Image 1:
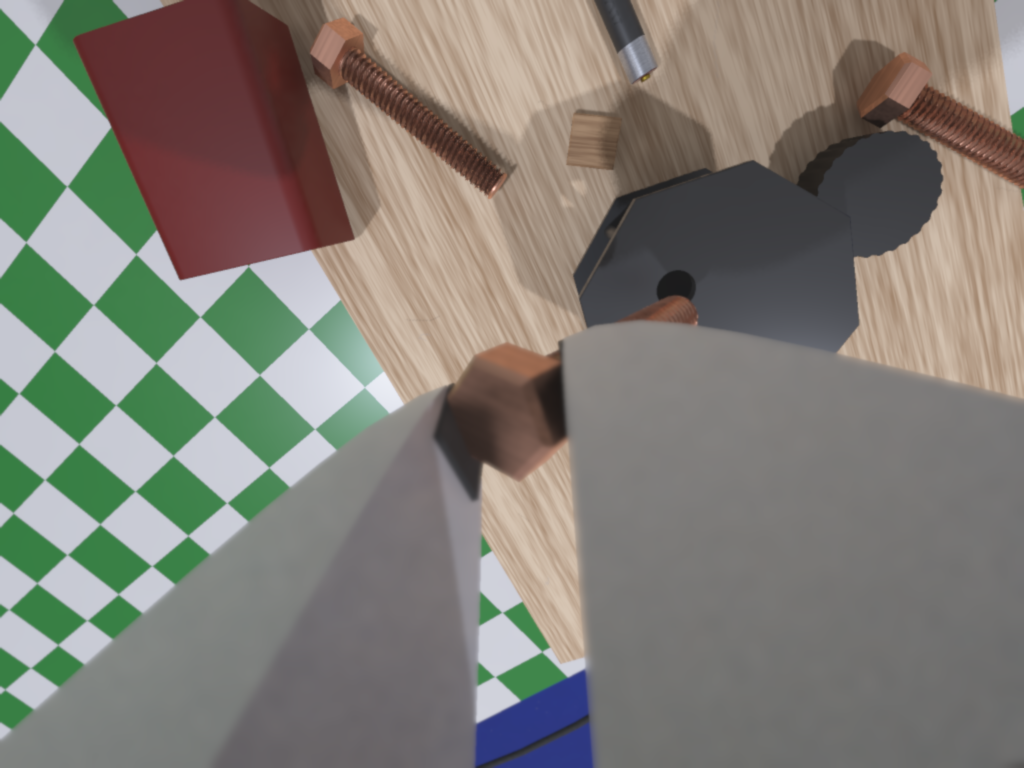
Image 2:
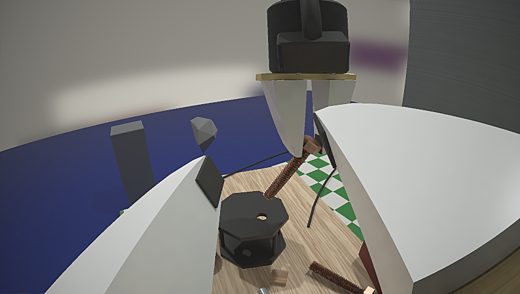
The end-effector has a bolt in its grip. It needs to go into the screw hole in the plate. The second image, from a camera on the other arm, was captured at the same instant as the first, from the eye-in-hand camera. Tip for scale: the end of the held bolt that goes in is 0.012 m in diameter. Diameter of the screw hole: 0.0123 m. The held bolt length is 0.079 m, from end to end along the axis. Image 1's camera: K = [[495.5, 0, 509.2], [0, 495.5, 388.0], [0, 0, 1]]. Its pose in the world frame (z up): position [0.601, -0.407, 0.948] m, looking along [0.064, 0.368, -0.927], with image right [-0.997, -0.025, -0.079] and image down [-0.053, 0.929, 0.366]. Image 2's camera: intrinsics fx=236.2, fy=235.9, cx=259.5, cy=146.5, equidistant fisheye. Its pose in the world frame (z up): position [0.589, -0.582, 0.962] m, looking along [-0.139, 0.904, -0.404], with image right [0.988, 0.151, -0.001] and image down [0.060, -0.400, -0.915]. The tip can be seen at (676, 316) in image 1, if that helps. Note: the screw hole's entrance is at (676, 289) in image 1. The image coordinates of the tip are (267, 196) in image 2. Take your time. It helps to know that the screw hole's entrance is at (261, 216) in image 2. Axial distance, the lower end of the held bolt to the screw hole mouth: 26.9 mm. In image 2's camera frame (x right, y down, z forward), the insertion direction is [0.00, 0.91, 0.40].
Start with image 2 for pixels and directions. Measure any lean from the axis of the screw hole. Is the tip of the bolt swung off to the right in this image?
No.
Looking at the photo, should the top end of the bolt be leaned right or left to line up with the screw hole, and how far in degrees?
Left, 33°
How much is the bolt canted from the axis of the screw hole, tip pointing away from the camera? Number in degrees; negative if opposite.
2
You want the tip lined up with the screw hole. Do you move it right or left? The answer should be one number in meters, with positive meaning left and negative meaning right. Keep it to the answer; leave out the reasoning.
0.006
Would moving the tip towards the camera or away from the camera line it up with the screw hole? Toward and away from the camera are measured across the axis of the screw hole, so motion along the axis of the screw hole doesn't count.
towards
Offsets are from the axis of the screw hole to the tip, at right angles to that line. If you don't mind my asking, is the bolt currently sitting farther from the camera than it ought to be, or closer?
farther
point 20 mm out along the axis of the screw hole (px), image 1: (692, 302)
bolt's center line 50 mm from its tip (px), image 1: (584, 369)
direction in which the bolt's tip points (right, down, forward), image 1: [0.61, -0.32, 0.73]
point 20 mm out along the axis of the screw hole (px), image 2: (261, 202)
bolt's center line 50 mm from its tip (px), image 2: (295, 162)
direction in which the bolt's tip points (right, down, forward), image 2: [-0.54, 0.75, 0.38]
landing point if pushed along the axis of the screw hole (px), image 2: (267, 215)
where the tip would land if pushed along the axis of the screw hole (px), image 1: (657, 297)
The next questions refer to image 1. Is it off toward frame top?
No
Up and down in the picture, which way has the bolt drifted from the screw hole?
Down
